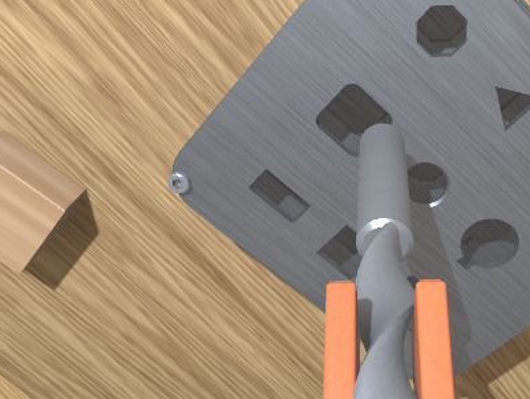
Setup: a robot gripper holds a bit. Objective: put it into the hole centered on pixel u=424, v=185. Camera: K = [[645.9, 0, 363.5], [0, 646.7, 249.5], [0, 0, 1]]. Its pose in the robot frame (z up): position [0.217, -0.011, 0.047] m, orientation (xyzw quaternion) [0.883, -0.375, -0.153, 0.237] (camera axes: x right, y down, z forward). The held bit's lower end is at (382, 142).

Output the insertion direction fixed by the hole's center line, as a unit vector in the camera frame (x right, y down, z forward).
[0.09, -0.53, 0.84]
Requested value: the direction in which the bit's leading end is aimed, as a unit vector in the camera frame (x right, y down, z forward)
[0.01, -0.56, 0.83]
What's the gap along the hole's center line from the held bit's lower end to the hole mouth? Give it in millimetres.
11.1 mm
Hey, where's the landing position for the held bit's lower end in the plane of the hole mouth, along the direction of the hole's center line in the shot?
(384, 126)
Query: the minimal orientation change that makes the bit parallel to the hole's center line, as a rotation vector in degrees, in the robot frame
[-5, -2, 0]
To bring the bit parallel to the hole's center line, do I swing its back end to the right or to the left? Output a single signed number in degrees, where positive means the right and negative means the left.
-4.7
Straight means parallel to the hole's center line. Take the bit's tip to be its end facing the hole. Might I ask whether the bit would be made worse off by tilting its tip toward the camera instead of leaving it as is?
Yes
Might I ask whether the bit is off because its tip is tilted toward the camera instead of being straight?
Yes
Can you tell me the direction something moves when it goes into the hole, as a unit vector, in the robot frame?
[0.00, 0.00, -1.00]
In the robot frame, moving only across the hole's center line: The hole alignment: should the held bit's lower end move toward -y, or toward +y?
-y
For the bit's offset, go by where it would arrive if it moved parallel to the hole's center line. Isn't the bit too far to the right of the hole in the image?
No
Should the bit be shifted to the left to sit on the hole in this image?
No
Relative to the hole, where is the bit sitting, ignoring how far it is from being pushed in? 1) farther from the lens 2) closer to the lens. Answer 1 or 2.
2
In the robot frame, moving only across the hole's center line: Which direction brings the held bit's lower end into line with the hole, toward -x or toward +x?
-x
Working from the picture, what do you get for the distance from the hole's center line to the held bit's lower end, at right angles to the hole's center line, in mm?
20.7 mm
